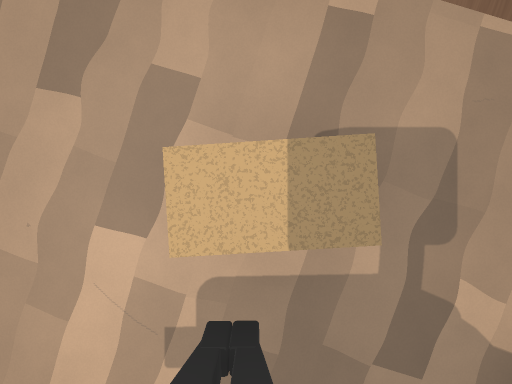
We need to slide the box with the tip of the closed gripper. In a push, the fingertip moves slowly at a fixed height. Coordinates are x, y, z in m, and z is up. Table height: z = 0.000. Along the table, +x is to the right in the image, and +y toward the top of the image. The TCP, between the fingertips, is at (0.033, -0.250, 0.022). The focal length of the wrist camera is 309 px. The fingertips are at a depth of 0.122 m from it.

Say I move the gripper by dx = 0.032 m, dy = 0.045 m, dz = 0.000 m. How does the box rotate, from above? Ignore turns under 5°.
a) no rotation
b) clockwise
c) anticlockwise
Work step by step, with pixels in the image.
The push goes from (233, 333) to (313, 219).
In the image, it goes mostly up.
The center of mass is at (269, 194).
The push's line passes right of the center of mass.
Pushing up, right of the center of mass, turns it counterclockwise.
Answer: c

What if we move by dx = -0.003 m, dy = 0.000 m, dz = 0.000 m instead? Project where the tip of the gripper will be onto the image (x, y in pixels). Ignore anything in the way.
(225, 333)

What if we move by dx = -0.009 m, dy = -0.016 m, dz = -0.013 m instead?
(215, 355)
